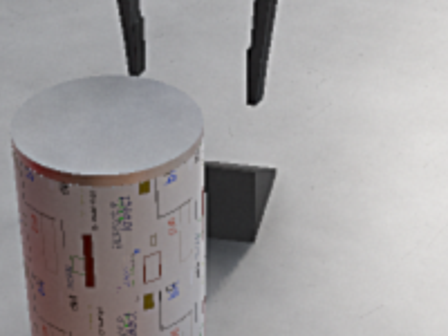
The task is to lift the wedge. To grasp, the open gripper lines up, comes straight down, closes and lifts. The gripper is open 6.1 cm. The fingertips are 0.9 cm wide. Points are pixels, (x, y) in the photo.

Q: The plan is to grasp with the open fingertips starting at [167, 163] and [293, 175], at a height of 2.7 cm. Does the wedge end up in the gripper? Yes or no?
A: Yes
